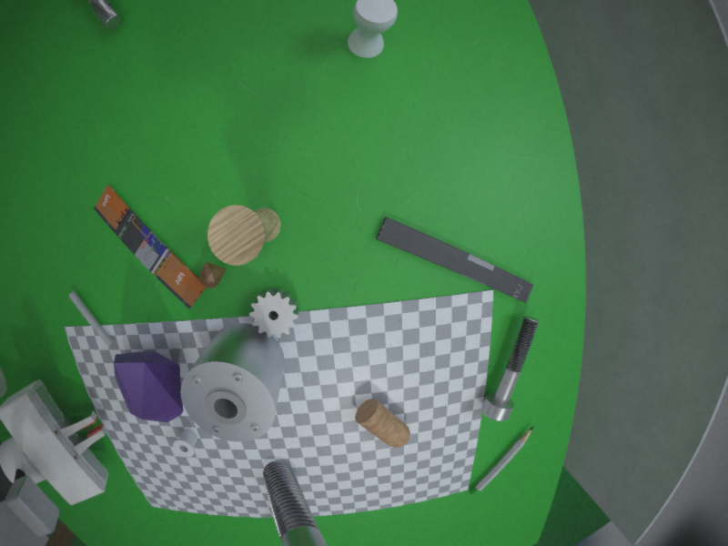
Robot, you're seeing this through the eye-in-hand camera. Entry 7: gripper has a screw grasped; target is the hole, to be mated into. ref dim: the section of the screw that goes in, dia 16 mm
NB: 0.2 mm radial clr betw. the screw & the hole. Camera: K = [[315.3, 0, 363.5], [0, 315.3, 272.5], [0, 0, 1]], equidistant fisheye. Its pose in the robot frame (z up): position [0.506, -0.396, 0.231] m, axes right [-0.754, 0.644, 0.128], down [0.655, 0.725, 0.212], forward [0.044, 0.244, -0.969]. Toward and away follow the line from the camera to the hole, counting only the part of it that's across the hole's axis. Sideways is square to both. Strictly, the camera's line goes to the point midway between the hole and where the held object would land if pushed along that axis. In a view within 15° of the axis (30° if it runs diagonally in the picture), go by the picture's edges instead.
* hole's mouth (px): [225, 408]
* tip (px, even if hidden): [277, 472]
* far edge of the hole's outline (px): [223, 417]
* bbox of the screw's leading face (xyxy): [263, 460, 291, 483]
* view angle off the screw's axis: 34.7°
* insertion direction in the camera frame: [-0.13, -0.21, 0.97]
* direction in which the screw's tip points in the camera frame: [-0.40, 0.02, 0.92]
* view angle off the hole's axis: 40.7°
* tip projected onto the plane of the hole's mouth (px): [285, 414]

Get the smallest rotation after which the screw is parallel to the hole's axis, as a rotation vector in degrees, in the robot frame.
[1, 21, 0]

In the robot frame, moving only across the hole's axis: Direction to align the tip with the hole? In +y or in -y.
-y

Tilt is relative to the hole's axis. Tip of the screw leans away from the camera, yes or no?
Yes

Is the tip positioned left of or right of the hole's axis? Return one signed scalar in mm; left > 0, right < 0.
-37.8

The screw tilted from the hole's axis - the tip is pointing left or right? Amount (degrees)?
left, 10.5°
